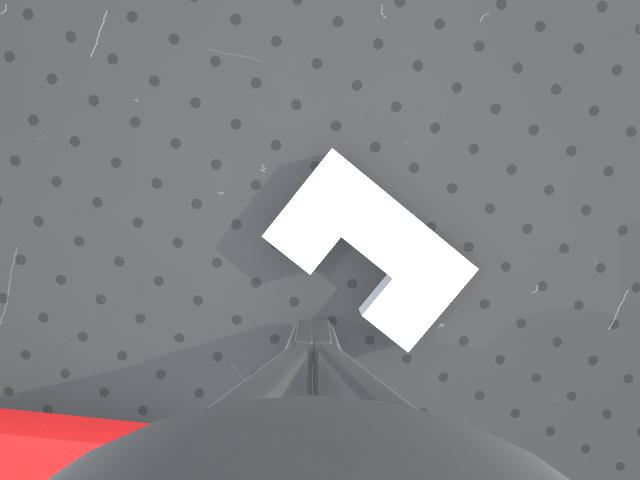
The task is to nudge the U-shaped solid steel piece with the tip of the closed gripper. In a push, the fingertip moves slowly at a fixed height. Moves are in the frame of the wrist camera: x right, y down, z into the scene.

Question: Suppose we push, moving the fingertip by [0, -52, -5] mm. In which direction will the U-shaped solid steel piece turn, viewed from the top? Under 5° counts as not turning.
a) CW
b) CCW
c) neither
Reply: a
